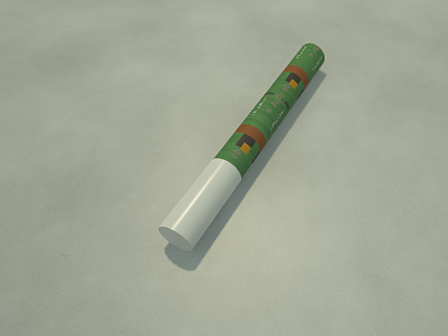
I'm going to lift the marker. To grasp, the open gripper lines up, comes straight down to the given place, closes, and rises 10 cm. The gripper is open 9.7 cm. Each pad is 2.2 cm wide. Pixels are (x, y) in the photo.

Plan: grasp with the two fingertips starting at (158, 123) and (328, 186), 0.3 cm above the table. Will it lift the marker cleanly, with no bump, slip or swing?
Yes
